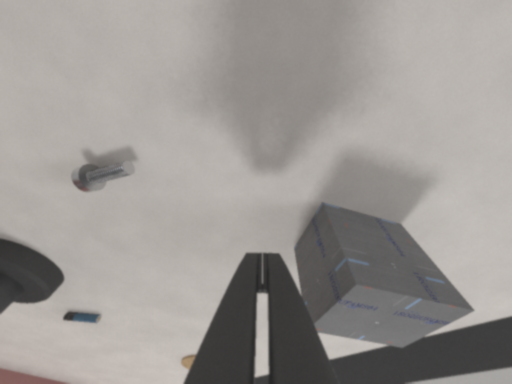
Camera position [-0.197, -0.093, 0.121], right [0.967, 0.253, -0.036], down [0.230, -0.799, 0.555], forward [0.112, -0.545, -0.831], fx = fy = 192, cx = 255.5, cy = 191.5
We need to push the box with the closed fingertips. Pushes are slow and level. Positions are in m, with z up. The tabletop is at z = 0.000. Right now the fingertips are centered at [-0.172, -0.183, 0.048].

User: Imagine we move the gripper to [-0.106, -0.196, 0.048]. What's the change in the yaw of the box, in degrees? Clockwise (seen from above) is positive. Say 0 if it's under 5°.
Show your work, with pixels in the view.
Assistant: The push goes from [262, 254] to [353, 285].
In the view, it goes mostly right.
The center of mass is at [359, 270]. Projected to the push's height, it's at [368, 289].
The push's line passes through the center of mass.
Pushing right, through the center of mass, slides it with almost no turn.
Answer: 0

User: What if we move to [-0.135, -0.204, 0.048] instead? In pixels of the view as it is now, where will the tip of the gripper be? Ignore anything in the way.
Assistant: [308, 285]

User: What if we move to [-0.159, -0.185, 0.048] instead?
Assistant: [283, 261]

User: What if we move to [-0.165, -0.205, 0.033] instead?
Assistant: [264, 259]

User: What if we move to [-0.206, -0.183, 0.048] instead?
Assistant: [206, 243]

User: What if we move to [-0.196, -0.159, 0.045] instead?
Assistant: [231, 212]
